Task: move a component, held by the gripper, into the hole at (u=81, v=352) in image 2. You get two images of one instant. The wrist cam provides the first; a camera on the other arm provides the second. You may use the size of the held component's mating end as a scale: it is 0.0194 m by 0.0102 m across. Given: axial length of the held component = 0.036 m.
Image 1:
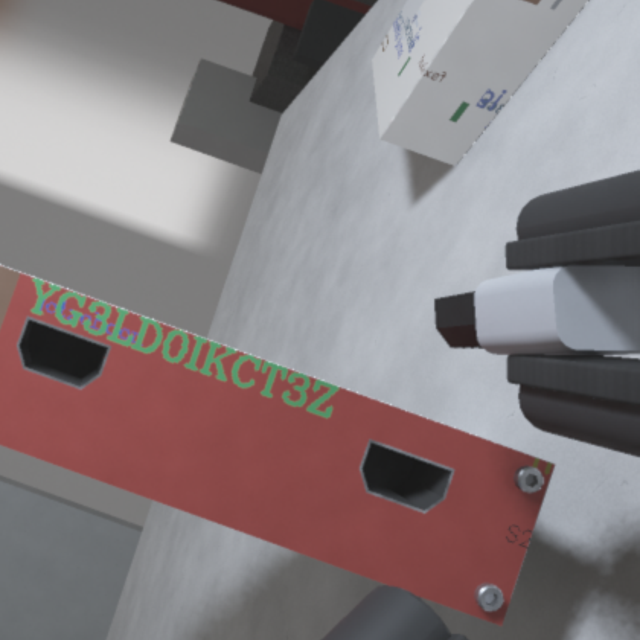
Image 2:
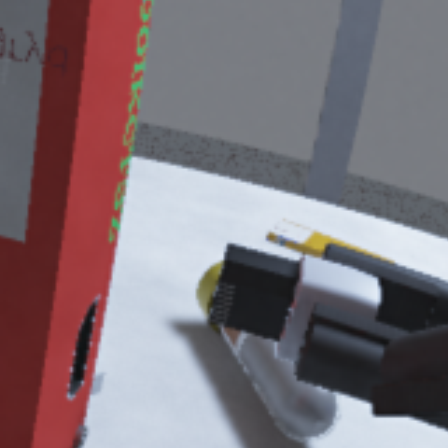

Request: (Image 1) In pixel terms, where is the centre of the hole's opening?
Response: (403, 478)

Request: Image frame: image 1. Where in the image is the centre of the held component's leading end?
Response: (480, 323)

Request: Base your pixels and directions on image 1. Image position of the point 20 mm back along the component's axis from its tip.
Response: (552, 316)

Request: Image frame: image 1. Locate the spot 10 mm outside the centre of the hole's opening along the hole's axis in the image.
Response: (425, 490)

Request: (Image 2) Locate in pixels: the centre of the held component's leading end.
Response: (216, 287)

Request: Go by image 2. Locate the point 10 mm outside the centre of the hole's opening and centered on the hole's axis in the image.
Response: (129, 367)

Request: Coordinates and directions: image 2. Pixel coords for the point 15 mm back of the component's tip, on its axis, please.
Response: (278, 304)

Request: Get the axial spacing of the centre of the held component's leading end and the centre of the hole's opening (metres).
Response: 0.020

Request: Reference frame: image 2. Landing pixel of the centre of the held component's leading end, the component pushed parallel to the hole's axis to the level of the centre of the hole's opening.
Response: (134, 263)

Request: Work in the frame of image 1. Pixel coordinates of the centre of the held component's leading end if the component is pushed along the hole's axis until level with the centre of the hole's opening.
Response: (429, 321)

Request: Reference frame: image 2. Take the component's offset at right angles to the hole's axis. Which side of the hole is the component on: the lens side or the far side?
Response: the far side

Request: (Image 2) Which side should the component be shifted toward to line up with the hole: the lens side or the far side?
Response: the lens side

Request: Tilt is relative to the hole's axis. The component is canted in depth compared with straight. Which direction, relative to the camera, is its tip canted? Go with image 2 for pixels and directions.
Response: Toward the camera

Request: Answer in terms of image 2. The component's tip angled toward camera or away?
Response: toward

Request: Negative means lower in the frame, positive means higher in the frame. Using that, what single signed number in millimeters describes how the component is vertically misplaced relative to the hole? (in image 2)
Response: +22 mm

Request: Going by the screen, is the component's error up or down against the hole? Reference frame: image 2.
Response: The error is up on the screen.

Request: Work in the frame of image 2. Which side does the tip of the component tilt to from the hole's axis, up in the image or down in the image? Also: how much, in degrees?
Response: 2 deg down

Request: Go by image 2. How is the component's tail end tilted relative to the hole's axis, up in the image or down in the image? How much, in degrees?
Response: 2 deg up

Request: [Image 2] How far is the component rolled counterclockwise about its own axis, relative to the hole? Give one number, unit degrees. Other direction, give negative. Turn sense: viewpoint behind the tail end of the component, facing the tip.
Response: 19
